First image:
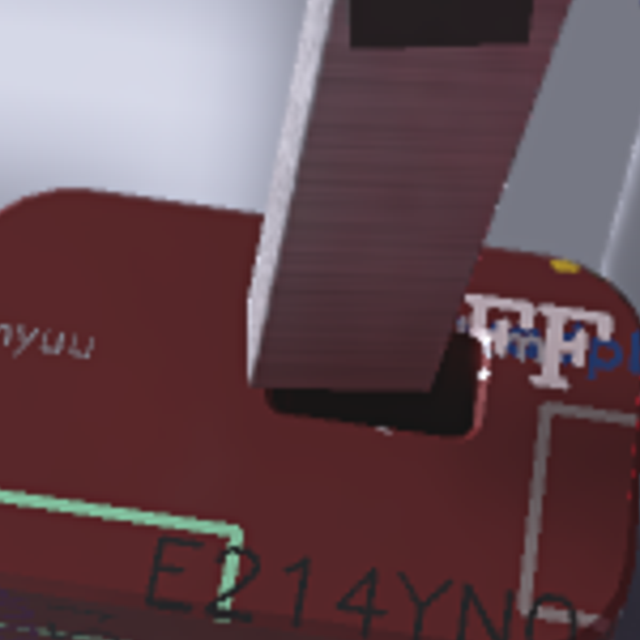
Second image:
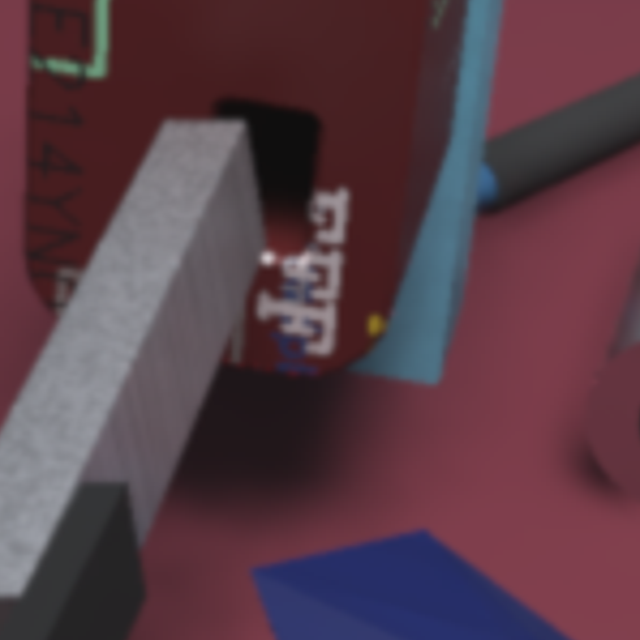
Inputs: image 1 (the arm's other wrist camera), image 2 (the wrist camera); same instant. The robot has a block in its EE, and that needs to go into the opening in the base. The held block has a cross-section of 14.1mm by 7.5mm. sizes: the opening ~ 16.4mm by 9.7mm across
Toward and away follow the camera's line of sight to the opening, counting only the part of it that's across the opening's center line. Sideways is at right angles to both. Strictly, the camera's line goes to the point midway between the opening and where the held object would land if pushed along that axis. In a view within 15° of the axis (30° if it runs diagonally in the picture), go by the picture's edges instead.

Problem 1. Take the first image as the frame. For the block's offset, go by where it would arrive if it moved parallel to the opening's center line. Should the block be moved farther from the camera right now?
Yes
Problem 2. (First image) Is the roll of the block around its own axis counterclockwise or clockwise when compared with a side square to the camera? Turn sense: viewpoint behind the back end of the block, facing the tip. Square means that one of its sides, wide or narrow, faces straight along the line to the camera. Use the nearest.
Counterclockwise
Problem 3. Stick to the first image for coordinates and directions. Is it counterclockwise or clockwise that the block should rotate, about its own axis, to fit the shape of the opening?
Clockwise
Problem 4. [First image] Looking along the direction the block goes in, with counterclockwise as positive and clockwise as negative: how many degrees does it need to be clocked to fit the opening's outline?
-10.9°
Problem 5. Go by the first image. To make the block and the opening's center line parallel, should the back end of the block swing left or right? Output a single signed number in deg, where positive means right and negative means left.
-5.8
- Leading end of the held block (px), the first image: (338, 346)
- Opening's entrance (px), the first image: (379, 369)
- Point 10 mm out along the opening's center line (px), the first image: (385, 308)
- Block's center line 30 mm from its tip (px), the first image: (397, 136)
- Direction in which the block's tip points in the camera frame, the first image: [-0.15, 0.53, 0.83]
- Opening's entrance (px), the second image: (262, 183)
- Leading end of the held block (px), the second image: (216, 185)
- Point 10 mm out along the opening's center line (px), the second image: (237, 231)
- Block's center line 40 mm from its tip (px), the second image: (87, 461)
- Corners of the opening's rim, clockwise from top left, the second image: (216, 99), (319, 116), (305, 263), (206, 247)
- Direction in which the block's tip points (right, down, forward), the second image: [0.02, -0.56, 0.83]
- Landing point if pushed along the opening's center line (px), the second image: (236, 149)
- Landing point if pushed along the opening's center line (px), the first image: (336, 392)
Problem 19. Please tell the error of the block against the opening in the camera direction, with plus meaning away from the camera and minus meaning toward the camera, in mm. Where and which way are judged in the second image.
-2.0 mm
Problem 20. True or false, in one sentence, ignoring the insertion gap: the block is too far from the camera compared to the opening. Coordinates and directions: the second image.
False, it is not too far from the camera.
